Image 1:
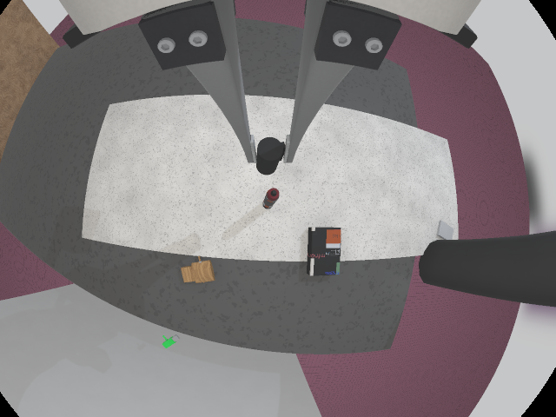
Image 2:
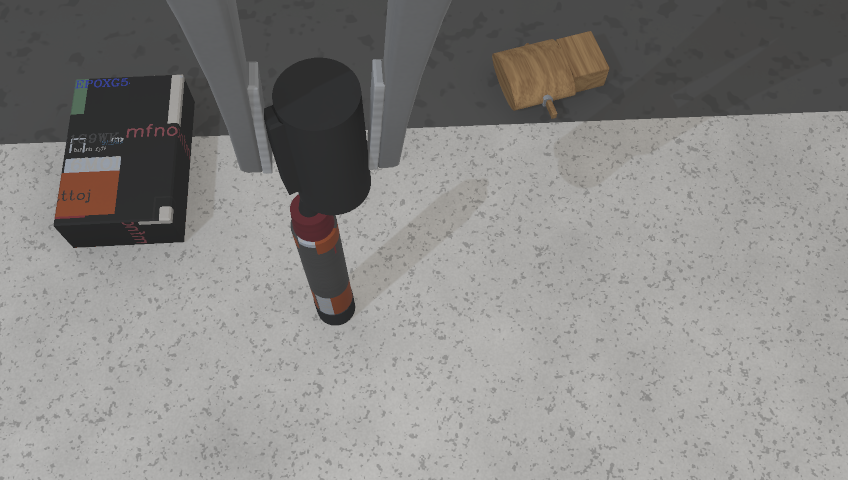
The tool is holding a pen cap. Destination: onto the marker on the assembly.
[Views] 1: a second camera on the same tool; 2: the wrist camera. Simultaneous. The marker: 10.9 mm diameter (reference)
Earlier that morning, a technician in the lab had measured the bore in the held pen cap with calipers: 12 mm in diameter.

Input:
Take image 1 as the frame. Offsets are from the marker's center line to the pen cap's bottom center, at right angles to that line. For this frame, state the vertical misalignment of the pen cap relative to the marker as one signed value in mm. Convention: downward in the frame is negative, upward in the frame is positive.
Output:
+14.0 mm
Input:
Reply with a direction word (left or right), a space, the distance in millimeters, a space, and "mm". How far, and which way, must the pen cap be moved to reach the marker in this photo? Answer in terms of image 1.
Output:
right 9.0 mm
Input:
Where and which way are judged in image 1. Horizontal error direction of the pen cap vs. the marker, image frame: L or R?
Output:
L
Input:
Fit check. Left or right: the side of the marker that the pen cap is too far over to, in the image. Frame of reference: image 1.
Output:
Left
